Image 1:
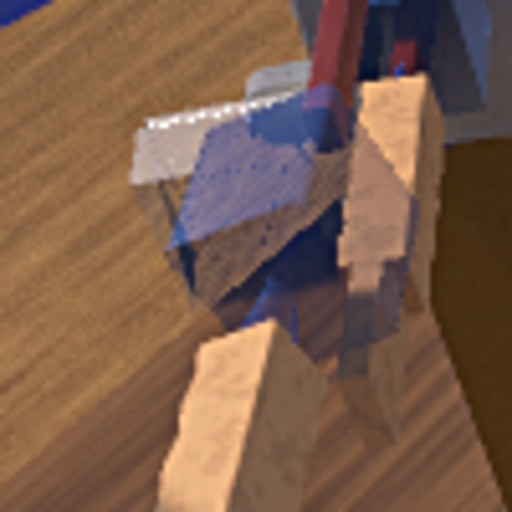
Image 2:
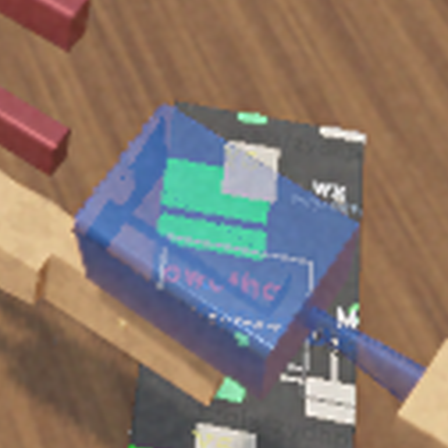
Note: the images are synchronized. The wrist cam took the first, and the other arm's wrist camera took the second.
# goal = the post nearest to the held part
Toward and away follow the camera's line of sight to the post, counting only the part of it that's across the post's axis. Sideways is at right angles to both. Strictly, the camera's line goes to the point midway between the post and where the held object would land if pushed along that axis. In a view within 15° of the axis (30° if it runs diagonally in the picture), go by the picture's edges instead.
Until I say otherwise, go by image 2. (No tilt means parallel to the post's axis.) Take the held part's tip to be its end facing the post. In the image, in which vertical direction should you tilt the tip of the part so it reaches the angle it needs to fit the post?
Down
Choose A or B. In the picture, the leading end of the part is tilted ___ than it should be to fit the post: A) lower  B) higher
B
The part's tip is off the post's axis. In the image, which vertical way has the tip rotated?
Up
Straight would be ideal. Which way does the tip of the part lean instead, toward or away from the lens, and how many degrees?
Away from the lens, 2.0°
